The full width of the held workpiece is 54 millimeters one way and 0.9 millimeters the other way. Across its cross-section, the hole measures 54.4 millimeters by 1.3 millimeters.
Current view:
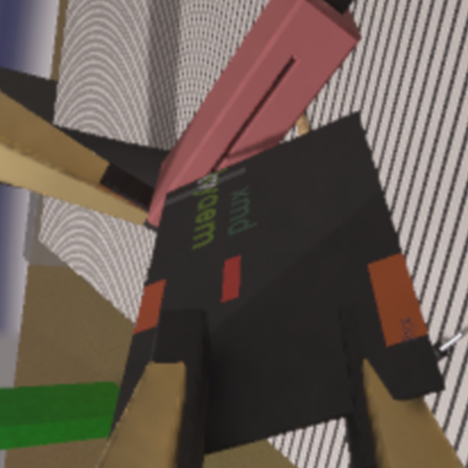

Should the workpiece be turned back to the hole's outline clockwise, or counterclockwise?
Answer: counterclockwise

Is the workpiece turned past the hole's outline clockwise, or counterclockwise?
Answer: clockwise

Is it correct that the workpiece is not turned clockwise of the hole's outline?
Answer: No

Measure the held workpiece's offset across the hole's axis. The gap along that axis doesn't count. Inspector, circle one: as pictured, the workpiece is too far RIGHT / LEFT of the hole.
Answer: Right

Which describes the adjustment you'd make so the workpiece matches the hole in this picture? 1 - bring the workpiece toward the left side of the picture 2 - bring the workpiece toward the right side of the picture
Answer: 1

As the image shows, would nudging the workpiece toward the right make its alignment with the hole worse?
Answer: Yes

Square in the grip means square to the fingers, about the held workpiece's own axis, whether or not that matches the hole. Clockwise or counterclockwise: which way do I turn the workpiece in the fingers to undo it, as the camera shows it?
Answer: clockwise

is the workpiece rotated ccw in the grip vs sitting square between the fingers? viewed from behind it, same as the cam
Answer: yes

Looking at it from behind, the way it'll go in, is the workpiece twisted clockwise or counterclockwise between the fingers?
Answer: counterclockwise

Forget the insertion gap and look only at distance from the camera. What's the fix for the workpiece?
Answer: Move it away from the camera.

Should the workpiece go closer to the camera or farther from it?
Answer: Farther

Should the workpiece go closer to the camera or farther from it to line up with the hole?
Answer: Farther
